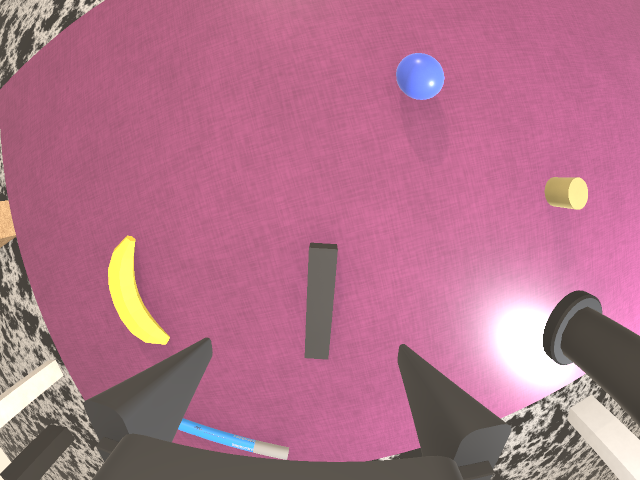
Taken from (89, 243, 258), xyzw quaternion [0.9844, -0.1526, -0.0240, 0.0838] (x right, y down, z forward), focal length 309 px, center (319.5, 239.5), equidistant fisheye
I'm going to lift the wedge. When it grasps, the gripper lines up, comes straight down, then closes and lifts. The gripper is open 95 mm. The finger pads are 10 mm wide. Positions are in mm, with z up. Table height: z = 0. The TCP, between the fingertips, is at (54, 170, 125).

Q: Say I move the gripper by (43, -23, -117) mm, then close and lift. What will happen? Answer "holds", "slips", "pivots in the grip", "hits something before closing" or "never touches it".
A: hits something before closing

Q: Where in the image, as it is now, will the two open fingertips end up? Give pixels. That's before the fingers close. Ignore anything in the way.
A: (313, 291) and (421, 291)

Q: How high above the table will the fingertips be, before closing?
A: 8 mm

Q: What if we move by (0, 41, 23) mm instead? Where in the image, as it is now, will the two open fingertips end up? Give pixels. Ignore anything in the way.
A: (157, 288) and (388, 298)

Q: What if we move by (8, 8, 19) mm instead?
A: (205, 347) and (420, 353)

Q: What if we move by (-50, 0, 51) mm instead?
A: (93, 410) and (294, 450)

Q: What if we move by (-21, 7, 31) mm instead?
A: (145, 372) and (359, 392)
